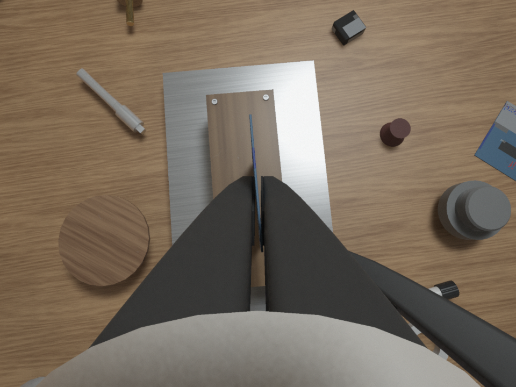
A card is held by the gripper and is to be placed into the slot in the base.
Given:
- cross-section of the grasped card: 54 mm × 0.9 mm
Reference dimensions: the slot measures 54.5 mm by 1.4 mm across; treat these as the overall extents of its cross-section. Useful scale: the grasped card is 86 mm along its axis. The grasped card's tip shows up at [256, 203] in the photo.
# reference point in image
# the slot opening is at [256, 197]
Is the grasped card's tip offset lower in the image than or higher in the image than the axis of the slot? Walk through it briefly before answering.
Tip at [256, 203], slot at [256, 197]
Gap along the axis ≈ 2.2 mm
Pushed straight in, it lands at [256, 203]
Its miss has a component of 6.2 px down in the image
Scale that way ≈ 1.57 px/mm
Offset = 6.2 / 1.57 = 3.9 mm
Answer: Lower

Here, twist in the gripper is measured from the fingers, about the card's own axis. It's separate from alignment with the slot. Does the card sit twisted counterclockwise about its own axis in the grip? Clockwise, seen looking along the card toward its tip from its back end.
Yes

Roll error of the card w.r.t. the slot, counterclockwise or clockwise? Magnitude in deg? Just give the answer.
0°

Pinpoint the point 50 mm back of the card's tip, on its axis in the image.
[256, 193]

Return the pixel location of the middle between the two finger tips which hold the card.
[258, 190]

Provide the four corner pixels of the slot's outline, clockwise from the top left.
[252, 157], [254, 156], [261, 239], [259, 239]

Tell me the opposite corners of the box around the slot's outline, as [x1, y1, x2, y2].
[252, 156, 261, 239]

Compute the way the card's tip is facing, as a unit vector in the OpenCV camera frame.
[0.00, 0.13, 0.99]
